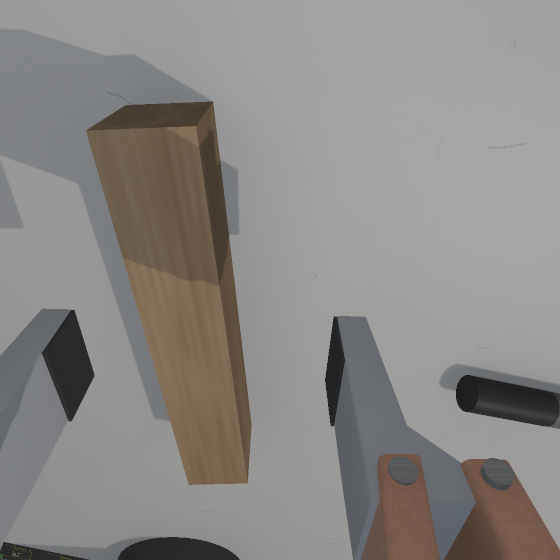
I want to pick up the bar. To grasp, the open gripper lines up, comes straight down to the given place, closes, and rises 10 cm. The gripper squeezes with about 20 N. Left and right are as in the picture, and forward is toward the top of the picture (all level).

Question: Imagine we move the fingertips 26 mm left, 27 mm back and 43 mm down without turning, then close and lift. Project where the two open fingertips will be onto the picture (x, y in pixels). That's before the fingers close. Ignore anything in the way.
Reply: (80, 318) and (245, 322)

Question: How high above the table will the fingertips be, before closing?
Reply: 10 mm

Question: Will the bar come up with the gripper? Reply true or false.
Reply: true

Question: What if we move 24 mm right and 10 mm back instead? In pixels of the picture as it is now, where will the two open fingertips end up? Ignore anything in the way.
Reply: (182, 371) and (413, 376)

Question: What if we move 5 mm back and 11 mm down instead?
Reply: (104, 332) and (324, 337)

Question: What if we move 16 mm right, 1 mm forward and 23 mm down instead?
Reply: (167, 288) and (374, 294)

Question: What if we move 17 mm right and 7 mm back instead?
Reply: (154, 362) and (389, 367)
